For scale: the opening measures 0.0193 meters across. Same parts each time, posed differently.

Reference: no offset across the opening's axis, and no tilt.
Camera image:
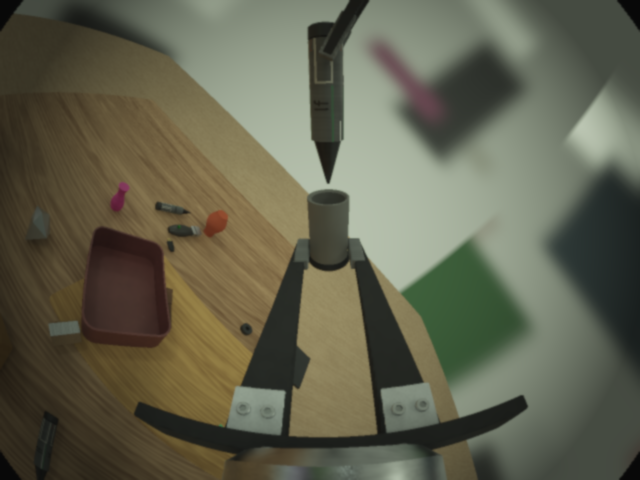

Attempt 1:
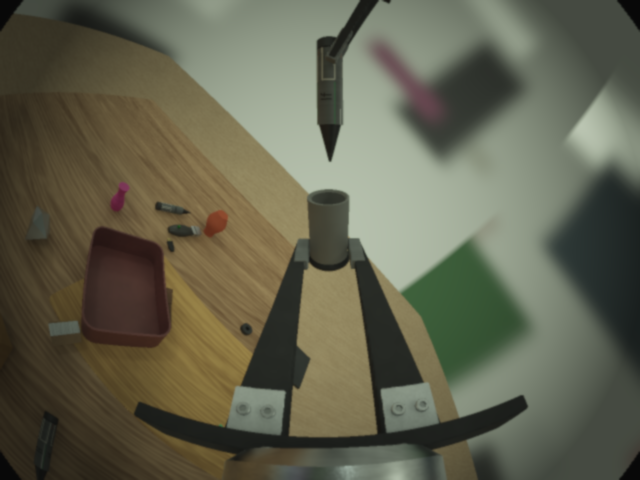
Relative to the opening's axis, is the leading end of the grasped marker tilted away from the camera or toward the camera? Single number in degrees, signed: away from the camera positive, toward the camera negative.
-10
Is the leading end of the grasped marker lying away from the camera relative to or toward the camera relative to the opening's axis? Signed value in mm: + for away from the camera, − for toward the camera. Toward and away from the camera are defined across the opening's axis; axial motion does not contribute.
30.0
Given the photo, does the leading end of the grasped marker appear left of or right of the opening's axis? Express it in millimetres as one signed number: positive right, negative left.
1.3
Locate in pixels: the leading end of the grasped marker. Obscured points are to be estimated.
[330, 161]

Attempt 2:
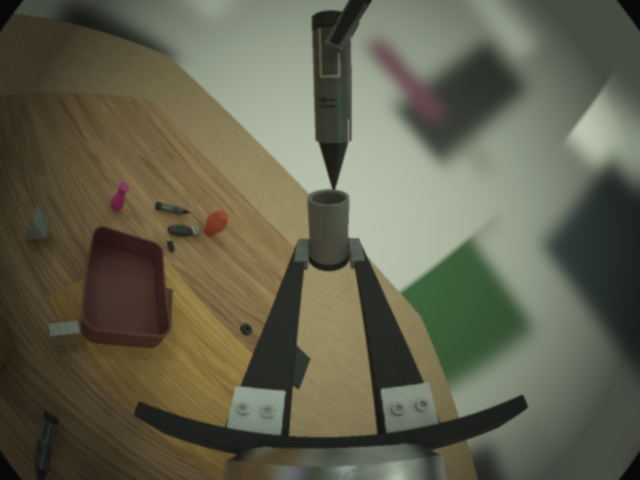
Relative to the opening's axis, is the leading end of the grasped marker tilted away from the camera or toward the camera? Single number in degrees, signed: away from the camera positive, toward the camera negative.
-1
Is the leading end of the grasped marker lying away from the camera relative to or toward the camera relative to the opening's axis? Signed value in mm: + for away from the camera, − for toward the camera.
-12.6
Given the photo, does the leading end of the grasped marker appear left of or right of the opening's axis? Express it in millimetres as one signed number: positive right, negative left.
2.9
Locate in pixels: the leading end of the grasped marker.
[333, 189]

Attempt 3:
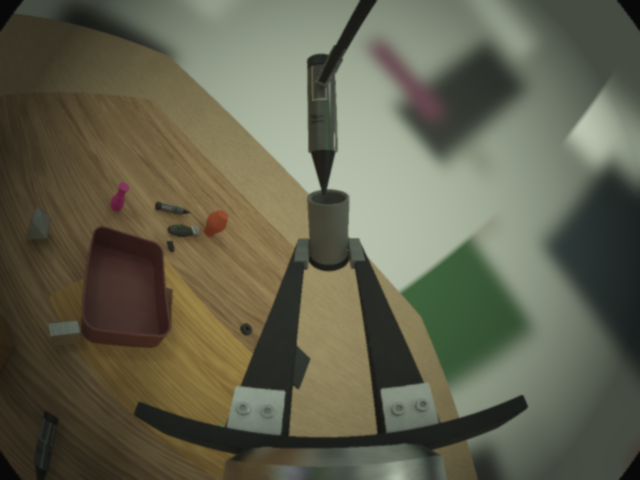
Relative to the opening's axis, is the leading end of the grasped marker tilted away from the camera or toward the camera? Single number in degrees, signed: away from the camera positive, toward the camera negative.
-20
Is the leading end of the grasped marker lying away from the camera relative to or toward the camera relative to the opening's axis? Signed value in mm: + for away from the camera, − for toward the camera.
1.8
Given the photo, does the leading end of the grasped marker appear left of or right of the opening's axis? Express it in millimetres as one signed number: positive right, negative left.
-2.4
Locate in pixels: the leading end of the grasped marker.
[324, 194]
